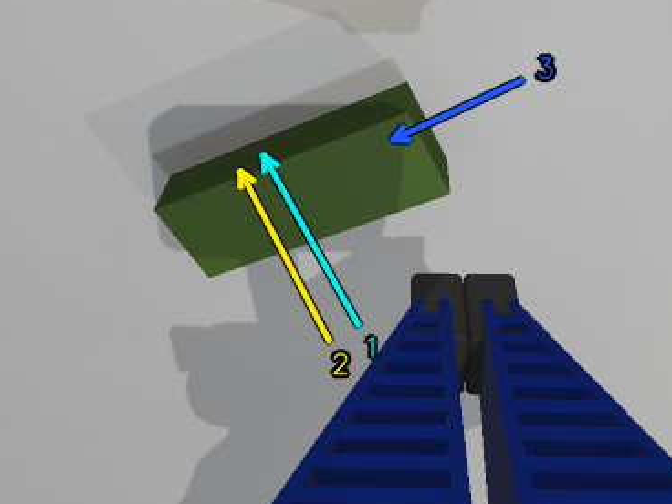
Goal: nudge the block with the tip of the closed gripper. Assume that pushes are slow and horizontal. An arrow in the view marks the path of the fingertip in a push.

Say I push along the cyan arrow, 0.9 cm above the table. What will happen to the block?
It slides, and turns clockwise by about 25° (seen from above).
